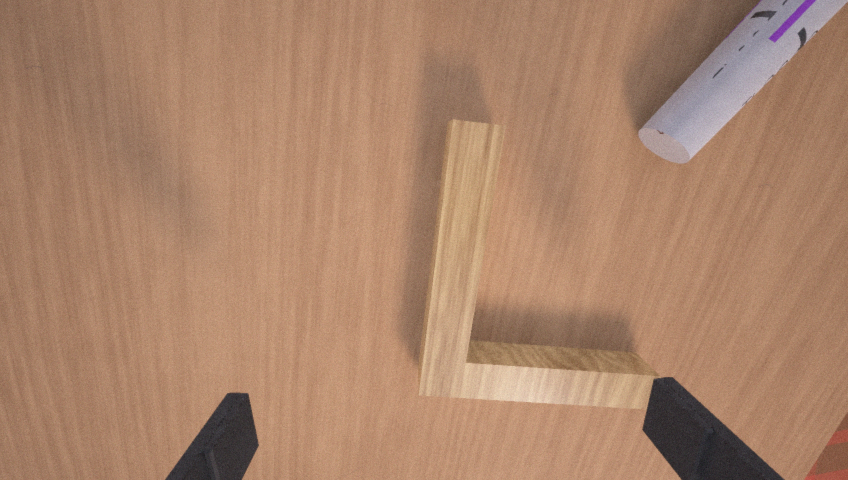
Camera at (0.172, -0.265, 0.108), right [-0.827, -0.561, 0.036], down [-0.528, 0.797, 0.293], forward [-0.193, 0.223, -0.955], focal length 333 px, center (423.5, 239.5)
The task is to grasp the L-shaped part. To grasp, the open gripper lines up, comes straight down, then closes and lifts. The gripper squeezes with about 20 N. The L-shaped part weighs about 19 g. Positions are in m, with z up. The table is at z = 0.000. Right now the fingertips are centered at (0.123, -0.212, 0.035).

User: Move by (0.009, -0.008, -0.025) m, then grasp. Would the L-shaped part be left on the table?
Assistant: No.

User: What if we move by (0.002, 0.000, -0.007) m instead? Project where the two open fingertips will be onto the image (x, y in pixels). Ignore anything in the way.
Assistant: (258, 396) and (626, 383)
